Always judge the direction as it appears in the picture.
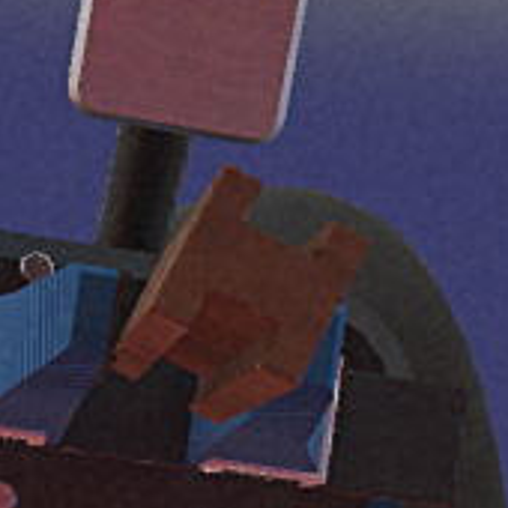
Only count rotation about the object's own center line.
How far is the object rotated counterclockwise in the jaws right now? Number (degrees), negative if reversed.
-19
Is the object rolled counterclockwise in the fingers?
No
